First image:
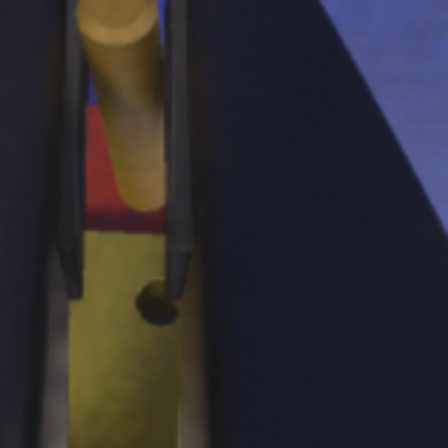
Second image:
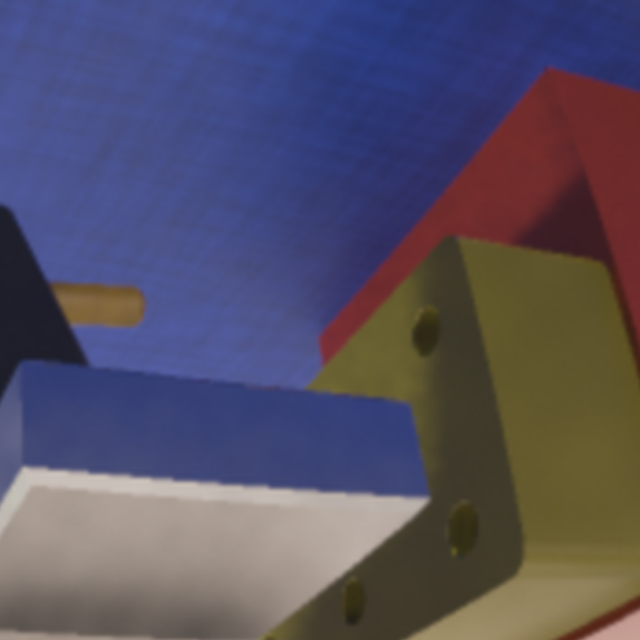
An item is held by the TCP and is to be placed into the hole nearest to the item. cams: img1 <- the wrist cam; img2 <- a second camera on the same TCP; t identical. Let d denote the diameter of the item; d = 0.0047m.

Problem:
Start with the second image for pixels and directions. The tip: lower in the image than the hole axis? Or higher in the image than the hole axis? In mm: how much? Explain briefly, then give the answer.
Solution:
Tip at [140, 307], hole at [425, 331]
Gap along the axis ≈ 36.2 mm
Pushed straight in, it lands at [415, 341]
Its miss has a component of 11.4 px down in the image
Scale that way ≈ 8.31 px/mm
Offset = 11.4 / 8.31 = 1.4 mm
=> Lower, 1.4 mm

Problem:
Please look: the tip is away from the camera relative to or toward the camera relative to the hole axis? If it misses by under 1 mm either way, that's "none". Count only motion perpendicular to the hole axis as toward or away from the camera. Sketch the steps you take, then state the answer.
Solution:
The second image: tip at [140, 307], hole at [425, 331]
The first image: tip at [146, 187], hole at [160, 301]
Let g be the gap along the axis, d the offset away from the second image's camera, and s the offset downward in the second image
s ≈ 1.4 mm
In the second image it looks 31.7 mm out along the axis: 0.84 g + 0.54 d = 31.7
In the first image it looks -2.5 mm across the axis (right is positive): -0.88 d - 0.47 s = -2.5
Solving: g = 36.4 mm, d = 2.1 mm
=> Away

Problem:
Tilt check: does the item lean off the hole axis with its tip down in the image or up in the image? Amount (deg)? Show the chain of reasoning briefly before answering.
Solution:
Tip at [140, 307]
10 mm back along its center line: [53, 302]
If it were straight, that would be at [55, 296]
The difference has a component of 6.2 px down in the image
At about 9.13 px/mm, that's 6.2 / 9.13 = 0.7 mm
Its tail end leans asin(0.7 / 10) = 4° that way, so its tip points up in the image
=> Up, 4 degrees
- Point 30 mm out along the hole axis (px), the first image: [173, 214]
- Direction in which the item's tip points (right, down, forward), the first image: [0.09, 0.45, 0.89]
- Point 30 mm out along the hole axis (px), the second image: [200, 302]
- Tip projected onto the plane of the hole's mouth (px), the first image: [139, 300]

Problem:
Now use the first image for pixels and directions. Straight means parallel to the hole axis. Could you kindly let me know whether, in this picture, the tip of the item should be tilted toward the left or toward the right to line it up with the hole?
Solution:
The tip should be tilted toward the left.
